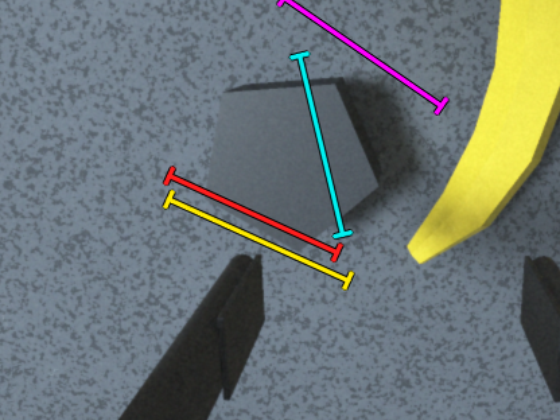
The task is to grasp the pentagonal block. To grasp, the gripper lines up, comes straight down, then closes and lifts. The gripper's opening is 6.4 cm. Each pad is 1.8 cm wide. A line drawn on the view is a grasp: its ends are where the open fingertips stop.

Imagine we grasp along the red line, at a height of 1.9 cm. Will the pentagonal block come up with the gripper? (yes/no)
yes
